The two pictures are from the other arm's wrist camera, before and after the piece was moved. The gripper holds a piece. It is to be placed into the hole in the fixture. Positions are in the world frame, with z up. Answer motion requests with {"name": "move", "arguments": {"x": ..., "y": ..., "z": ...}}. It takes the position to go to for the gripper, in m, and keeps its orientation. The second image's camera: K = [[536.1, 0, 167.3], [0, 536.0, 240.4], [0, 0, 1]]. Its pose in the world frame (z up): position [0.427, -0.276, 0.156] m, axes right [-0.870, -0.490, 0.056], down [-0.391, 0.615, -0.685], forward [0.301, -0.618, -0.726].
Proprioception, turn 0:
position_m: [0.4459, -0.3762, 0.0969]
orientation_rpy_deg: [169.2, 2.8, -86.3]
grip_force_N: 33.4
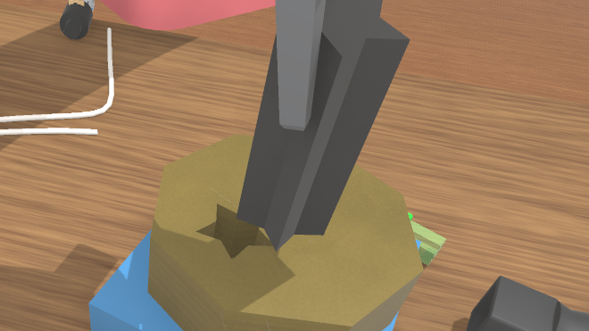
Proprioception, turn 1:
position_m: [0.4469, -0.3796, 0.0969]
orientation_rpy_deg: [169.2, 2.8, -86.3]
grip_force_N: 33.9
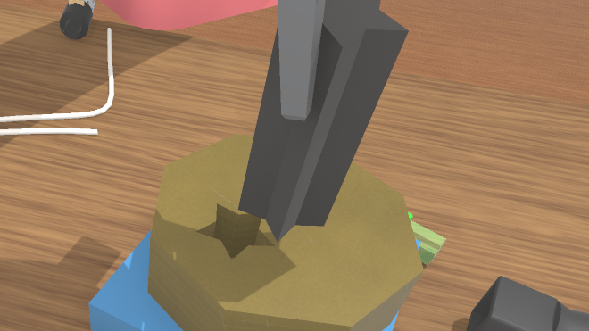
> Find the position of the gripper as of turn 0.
[0.4459, -0.3762, 0.0969]
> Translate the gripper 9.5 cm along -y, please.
{"name": "move", "arguments": {"x": 0.4469, "y": -0.4746, "z": 0.0969}}
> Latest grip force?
33.9 N
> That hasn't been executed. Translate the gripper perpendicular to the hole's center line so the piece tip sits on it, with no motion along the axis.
{"name": "move", "arguments": {"x": 0.4580, "y": -0.3799, "z": 0.0969}}
